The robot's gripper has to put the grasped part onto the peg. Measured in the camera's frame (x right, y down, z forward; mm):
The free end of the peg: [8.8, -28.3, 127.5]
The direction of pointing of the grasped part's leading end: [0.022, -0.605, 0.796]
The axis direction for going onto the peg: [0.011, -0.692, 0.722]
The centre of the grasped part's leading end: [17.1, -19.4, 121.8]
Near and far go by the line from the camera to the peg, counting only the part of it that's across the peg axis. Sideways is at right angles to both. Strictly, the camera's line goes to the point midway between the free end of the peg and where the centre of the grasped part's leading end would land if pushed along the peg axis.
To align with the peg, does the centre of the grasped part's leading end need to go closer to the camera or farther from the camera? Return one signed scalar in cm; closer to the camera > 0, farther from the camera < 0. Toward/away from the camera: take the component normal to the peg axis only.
0.39
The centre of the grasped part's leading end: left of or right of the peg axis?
Right
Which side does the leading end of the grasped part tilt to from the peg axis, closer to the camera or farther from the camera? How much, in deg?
Farther, 7°
